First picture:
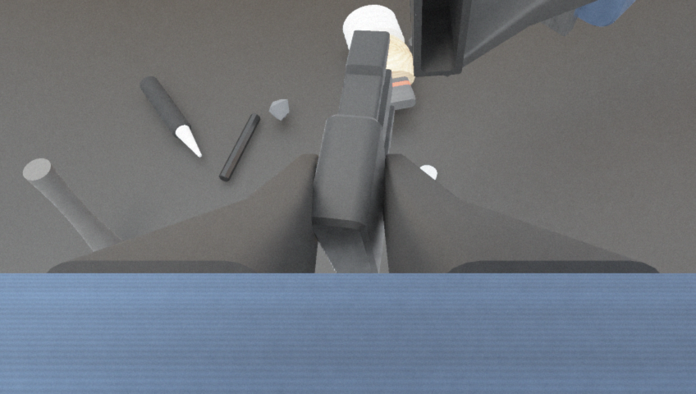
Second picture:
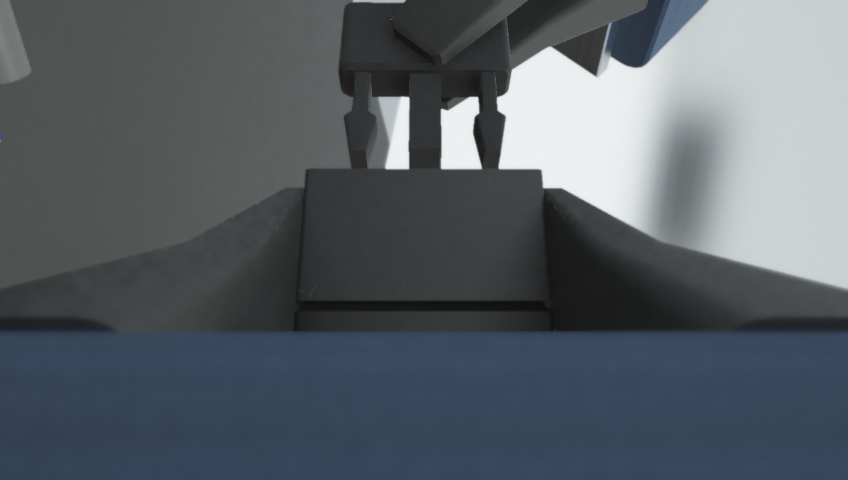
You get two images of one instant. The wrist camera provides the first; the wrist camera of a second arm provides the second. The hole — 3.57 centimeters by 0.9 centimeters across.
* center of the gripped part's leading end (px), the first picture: x=376, y=76
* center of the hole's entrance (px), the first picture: x=440, y=25
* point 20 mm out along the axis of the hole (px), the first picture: x=447, y=97
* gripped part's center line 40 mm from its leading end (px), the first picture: x=349, y=242
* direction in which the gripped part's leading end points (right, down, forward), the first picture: [0.16, -0.92, 0.36]
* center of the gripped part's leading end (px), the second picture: x=425, y=161
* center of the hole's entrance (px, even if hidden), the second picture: x=424, y=185
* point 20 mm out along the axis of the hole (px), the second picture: x=424, y=89
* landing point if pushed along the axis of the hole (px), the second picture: x=425, y=220
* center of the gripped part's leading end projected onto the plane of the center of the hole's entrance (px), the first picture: x=375, y=30

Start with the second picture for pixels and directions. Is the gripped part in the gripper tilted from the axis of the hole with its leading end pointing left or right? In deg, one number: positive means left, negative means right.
0.0

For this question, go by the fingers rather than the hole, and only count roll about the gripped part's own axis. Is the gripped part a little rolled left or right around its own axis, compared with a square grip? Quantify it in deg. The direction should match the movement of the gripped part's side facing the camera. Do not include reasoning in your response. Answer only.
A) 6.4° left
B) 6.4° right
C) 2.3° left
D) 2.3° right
B

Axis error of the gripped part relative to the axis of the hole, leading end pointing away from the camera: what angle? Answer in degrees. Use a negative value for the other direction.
-8.9

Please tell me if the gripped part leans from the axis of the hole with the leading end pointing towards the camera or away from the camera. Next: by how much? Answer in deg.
towards, 8.9°

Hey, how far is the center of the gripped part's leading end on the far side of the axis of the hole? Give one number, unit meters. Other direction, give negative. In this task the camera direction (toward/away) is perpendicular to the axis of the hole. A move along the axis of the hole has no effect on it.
0.015

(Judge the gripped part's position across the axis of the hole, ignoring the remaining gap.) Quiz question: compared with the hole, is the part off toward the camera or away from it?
Away from it

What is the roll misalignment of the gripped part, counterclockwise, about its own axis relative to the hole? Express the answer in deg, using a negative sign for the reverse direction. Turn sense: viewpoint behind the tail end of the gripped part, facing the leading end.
0.1

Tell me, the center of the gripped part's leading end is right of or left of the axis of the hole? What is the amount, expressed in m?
0.000 m

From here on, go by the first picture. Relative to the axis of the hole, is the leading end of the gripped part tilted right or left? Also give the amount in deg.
right, 8.9°
